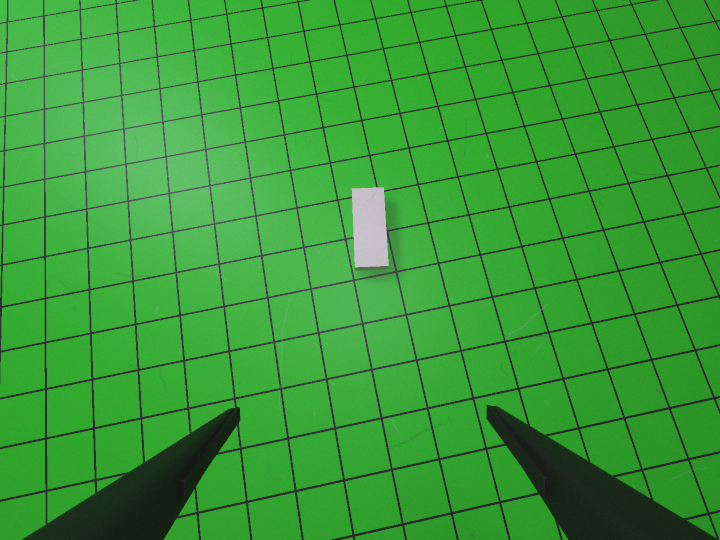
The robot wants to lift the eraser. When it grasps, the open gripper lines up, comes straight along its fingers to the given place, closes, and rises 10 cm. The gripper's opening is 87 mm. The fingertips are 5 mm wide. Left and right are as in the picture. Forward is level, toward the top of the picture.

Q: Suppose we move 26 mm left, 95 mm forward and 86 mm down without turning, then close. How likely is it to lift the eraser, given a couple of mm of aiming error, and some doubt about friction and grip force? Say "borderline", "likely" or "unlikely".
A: borderline
